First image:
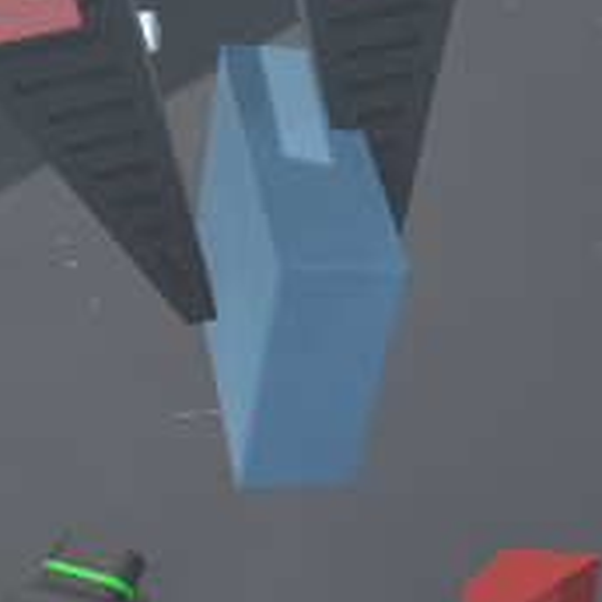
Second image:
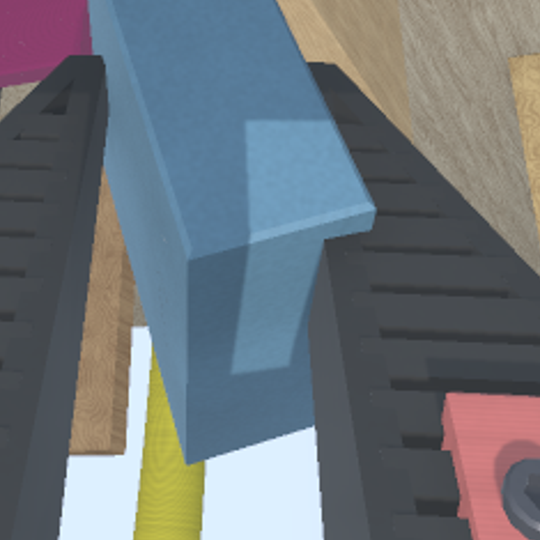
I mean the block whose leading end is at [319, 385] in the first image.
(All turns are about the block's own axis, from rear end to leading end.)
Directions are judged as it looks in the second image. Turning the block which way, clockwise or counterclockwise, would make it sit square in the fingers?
clockwise
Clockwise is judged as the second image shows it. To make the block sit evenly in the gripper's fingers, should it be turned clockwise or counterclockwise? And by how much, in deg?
clockwise, 18°
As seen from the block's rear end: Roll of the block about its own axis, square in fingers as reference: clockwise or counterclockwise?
counterclockwise
